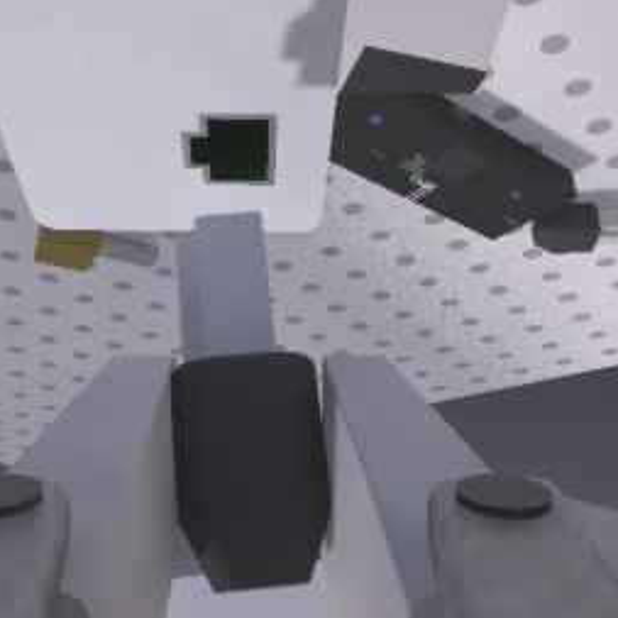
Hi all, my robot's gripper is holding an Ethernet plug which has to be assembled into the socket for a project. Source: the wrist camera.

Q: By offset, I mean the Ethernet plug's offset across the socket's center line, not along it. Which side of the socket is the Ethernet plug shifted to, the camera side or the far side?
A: The camera side, 6.1 mm.

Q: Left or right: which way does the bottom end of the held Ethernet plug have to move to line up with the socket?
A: right

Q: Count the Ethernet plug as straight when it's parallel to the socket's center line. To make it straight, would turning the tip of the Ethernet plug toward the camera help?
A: No

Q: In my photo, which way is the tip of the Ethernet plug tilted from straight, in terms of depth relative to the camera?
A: Toward the camera

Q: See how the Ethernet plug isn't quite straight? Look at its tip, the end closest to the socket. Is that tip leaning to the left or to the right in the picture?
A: Left
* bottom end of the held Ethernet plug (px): x=228, y=235
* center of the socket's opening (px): x=238, y=151
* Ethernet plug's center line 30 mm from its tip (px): x=256, y=535
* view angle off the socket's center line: 53°
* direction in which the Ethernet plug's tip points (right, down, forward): [-0.09, -0.92, 0.38]
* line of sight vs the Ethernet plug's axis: 67°
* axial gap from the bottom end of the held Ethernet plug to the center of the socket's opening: 15.5 mm
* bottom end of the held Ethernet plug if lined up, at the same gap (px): x=235, y=264
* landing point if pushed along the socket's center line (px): x=232, y=118
